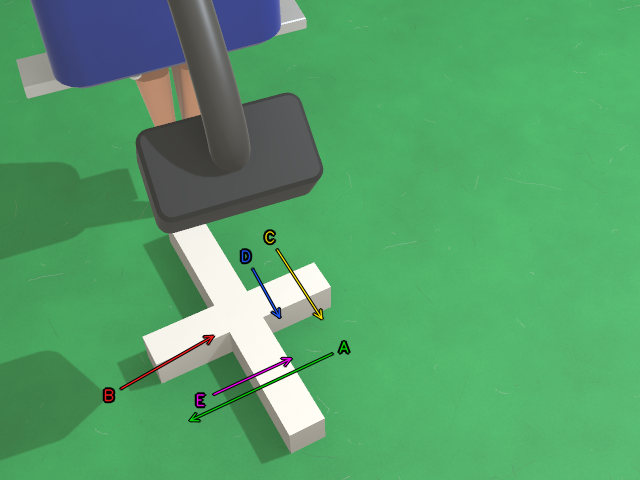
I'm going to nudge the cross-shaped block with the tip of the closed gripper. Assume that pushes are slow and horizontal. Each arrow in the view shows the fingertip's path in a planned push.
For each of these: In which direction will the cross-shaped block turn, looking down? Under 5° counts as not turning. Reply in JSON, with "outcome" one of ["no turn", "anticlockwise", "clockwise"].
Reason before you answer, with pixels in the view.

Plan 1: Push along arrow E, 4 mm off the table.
Center of mass: [239, 321]
Path: [213, 394] to [290, 358]
Looking along the push, its line passes 27 mm right of the center of mass.
Pushing on the right turns it counterclockwise.
Answer: {"outcome": "anticlockwise"}
